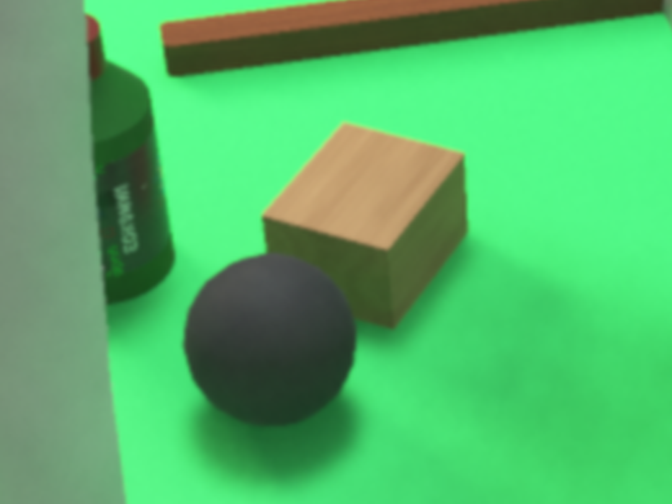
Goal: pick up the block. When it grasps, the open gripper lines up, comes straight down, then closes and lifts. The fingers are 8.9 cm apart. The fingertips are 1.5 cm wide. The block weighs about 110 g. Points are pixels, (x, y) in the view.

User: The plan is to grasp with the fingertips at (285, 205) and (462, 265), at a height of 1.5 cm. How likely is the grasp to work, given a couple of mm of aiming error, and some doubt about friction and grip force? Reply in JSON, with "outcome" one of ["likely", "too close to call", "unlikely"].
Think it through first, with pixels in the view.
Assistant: Way in: clear.
The fingers overlap it by 2.7 cm from their tips.
Width at the pads: 5.9 cm
Once gripped, the pads press on it about 5° from head-on.
Weight: about 110 g
Center of mass: (368, 223), 0.1 cm horizontally from the middle of where it's gripped
The pads can hold that.
Answer: {"outcome": "likely"}
